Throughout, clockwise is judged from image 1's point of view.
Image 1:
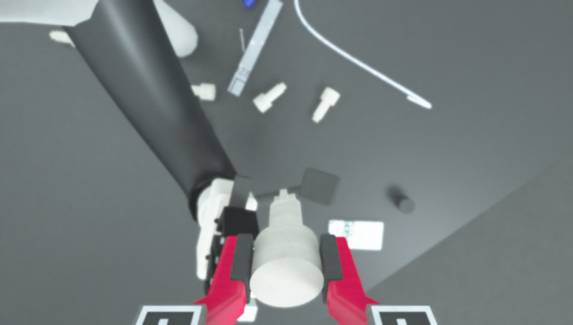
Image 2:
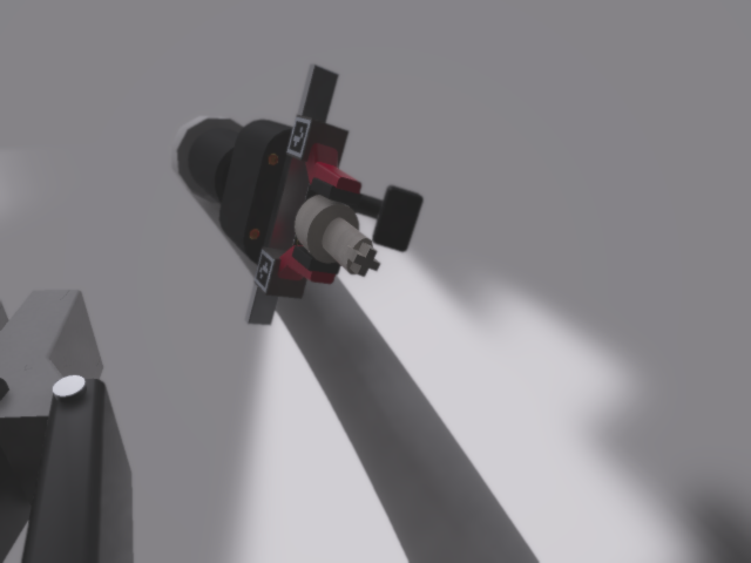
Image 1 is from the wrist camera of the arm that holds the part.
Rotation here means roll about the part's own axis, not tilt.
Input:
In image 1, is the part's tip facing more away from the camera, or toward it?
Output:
Away
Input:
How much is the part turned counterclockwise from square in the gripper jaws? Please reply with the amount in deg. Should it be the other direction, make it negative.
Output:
+10
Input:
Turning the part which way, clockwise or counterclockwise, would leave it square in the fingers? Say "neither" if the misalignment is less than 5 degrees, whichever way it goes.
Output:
Clockwise
